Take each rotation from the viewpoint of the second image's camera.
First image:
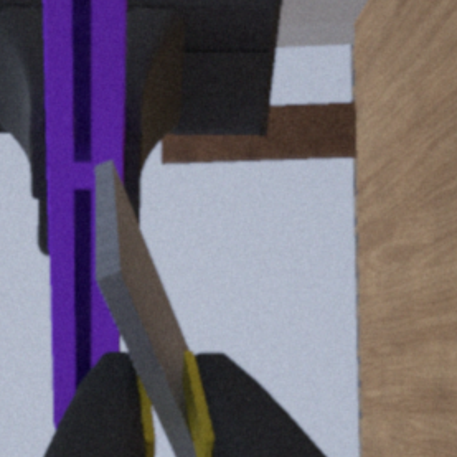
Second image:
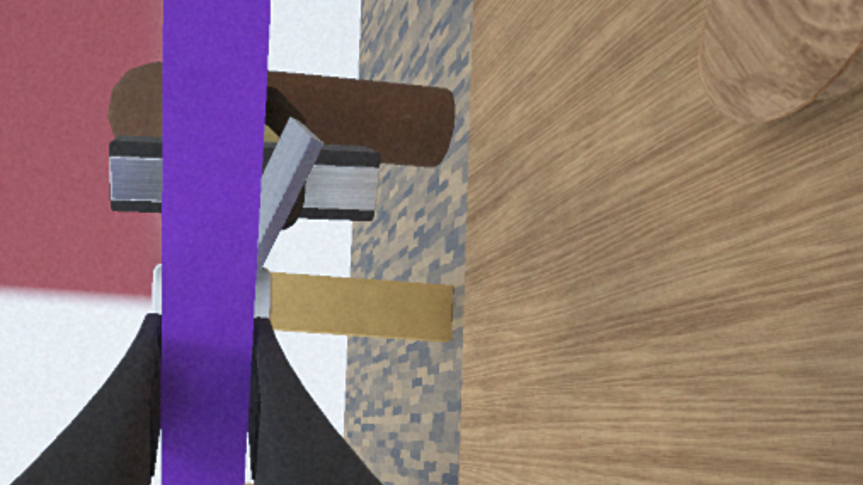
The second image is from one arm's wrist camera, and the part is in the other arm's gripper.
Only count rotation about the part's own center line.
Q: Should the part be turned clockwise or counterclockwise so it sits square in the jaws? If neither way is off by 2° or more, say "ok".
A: counterclockwise
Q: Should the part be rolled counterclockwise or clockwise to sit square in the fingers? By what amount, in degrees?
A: counterclockwise, 23°
